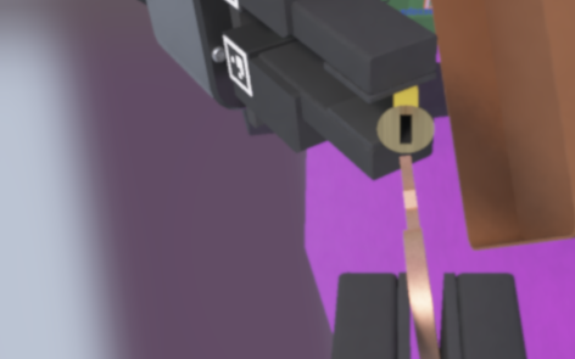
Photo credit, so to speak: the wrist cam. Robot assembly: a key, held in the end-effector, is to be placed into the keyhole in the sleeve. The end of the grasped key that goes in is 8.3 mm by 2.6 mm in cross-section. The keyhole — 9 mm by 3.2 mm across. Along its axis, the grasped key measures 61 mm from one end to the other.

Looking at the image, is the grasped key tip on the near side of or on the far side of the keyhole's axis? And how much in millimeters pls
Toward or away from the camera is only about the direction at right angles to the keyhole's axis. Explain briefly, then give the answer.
Leading end at (406, 161), keyhole at (405, 129)
Gap along the axis ≈ 10.5 mm
Pushed straight in, it lands at (406, 136)
Its miss has a component of 7.5 px to the far side
Scale that way ≈ 3.31 px/mm
Offset = 7.5 / 3.31 = 2.3 mm
Answer: 2.3 mm to the far side

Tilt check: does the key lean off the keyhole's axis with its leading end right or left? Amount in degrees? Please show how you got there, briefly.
Leading end at (406, 161)
50 mm back along its center line: (424, 312)
If it were straight, that would be at (407, 319)
The difference has a component of 16.5 px right
At about 5.25 px/mm, that's 16.5 / 5.25 = 3.1 mm
Its rear end leans asin(3.1 / 50) = 4° that way, so its leading end points left
Answer: 4° left

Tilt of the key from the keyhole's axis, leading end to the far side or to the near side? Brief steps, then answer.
Leading end at (406, 161)
50 mm back along its center line: (424, 312)
If it were straight, that would be at (407, 319)
The difference has a component of 6.5 px to the near side
At about 3.46 px/mm, that's 6.5 / 3.46 = 1.9 mm
Its rear end leans asin(1.9 / 50) = 2° that way, so its leading end points to the far side
Answer: far side

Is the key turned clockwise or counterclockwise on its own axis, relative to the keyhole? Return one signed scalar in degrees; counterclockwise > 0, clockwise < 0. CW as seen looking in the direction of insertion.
8

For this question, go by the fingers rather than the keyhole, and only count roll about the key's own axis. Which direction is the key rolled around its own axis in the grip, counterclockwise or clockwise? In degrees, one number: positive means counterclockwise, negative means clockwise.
8

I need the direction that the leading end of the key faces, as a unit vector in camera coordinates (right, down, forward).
[-0.07, -0.65, 0.76]
